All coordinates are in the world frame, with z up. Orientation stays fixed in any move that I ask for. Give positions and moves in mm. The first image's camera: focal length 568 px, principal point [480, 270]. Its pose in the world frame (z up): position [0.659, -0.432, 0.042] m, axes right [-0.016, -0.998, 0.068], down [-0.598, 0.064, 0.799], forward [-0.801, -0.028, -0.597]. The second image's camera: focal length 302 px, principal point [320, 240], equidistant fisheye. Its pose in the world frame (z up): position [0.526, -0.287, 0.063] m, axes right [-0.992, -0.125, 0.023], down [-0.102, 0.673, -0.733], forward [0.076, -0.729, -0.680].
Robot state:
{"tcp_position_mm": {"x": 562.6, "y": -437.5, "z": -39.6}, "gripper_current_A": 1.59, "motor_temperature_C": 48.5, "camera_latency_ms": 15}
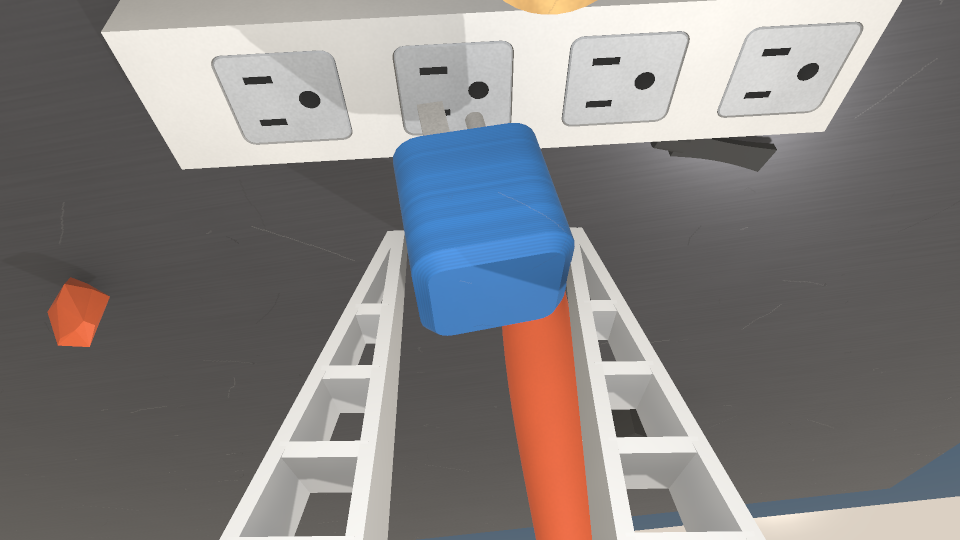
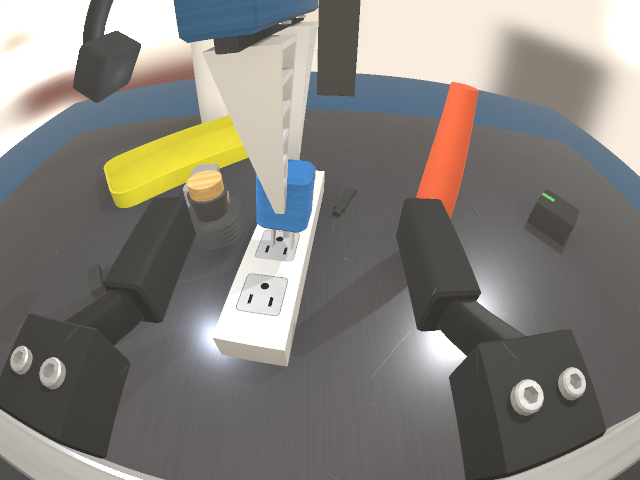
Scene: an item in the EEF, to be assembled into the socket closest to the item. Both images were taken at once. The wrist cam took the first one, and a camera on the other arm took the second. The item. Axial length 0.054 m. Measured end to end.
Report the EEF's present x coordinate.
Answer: 562.6
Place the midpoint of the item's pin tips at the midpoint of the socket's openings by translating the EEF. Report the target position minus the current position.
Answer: {"x": 5.2, "y": -1.6, "z": -5.1}
